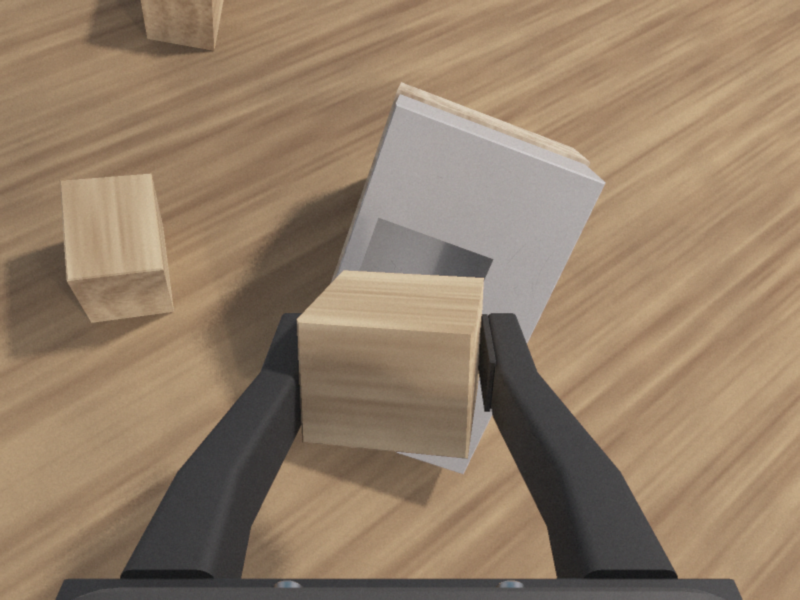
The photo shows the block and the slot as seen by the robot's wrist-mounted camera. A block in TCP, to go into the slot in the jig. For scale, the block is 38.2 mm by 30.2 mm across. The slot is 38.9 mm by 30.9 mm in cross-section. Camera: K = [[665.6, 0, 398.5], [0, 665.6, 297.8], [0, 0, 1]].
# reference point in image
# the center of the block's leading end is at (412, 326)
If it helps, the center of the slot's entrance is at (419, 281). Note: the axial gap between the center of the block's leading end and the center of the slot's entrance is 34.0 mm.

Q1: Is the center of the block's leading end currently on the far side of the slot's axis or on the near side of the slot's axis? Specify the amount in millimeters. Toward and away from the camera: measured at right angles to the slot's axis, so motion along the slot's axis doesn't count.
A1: 0.5 mm to the far side
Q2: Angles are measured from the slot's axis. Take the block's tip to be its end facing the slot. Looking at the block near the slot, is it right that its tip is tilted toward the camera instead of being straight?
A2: No
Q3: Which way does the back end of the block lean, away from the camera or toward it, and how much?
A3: Toward the camera, 4 degrees.
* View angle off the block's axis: 22°
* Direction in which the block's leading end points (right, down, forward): [0.17, -0.30, 0.94]
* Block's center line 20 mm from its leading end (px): (399, 353)
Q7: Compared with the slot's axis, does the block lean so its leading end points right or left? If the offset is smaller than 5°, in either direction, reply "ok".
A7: Right
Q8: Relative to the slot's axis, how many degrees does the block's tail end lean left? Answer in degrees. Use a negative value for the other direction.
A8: 8
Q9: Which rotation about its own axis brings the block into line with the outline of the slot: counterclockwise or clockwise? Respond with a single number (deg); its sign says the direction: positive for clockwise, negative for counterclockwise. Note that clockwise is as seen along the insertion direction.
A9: 20
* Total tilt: 9°
